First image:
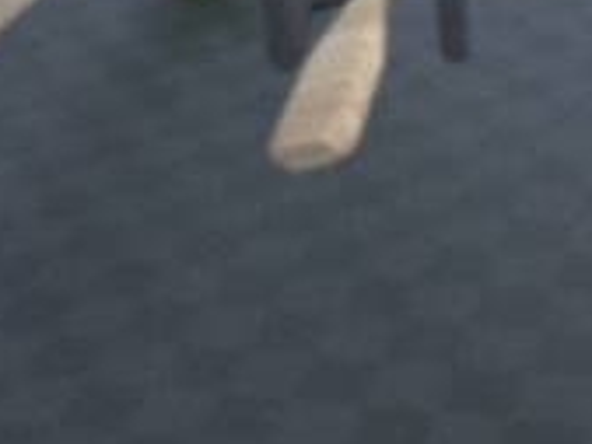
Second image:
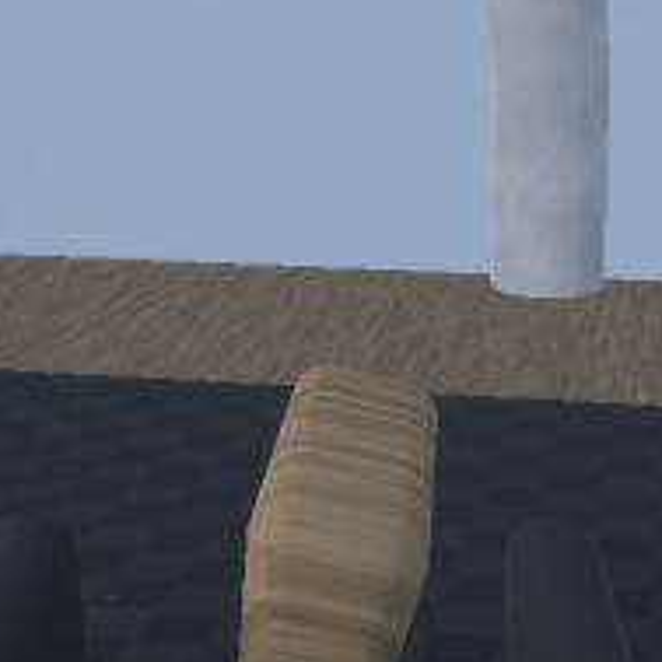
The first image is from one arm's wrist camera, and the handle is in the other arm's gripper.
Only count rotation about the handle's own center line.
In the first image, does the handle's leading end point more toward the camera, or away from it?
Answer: Toward
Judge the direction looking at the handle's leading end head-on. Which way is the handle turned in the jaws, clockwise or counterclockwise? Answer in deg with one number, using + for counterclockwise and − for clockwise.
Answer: +13.4
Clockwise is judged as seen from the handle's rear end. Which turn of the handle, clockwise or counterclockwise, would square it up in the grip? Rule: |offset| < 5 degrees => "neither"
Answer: Counterclockwise
